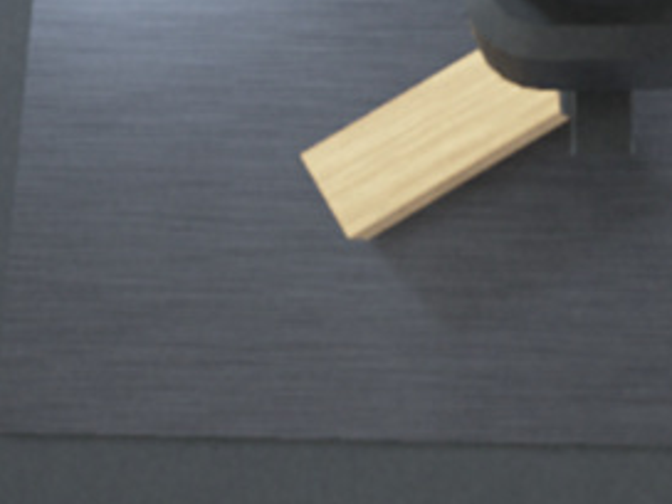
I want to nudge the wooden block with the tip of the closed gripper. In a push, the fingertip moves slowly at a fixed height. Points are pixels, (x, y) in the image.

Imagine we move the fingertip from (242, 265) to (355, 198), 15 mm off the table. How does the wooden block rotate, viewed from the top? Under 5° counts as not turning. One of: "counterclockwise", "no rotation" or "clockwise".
no rotation
